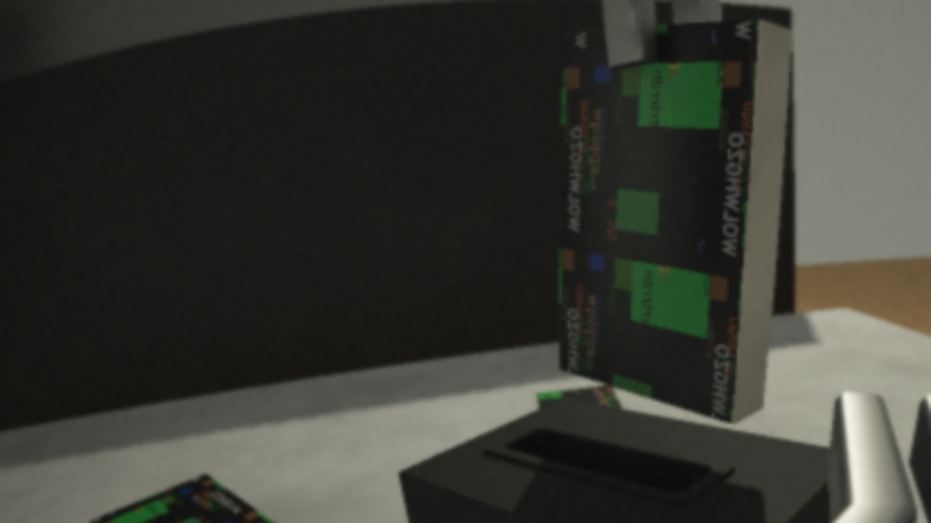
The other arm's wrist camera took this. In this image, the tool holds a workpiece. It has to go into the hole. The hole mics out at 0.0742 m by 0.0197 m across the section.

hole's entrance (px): [600, 456]
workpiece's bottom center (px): [654, 387]
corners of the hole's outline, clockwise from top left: [501, 445], [539, 427], [713, 467], [679, 492]
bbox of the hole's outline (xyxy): [501, 427, 713, 492]
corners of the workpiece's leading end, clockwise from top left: [555, 369], [592, 357], [764, 407], [732, 425]
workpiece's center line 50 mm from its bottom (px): [659, 236]
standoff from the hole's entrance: 20.0 mm
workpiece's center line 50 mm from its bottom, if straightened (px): [646, 235]
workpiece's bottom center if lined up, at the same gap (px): [595, 398]
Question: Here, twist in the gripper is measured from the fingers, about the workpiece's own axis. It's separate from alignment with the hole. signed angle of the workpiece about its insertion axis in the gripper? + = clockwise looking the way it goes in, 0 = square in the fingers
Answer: -6°
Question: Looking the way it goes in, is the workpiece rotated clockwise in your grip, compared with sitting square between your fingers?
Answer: No
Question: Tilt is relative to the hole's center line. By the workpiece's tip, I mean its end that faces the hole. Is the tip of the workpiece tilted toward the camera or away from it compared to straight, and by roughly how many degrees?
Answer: Away from the camera, 3°
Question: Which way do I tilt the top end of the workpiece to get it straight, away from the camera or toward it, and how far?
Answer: Away from the camera, 3 degrees
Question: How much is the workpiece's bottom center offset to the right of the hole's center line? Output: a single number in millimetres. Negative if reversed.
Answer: 19.1
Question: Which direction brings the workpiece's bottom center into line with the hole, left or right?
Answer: left
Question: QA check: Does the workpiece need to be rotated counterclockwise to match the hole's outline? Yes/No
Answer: Yes
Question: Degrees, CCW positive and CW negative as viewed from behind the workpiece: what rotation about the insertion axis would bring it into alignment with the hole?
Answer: 4°
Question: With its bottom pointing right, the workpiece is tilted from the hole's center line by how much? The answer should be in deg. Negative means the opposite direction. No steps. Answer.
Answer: -4
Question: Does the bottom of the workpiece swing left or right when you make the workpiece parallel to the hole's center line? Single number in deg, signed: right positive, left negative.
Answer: 4
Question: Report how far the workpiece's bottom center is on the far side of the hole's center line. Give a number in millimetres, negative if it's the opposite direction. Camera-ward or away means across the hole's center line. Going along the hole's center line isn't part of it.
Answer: 7.5
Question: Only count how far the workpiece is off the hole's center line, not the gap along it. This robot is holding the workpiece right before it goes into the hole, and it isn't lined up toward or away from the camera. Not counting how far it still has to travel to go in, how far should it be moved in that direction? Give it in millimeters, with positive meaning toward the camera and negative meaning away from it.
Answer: +7.5 mm
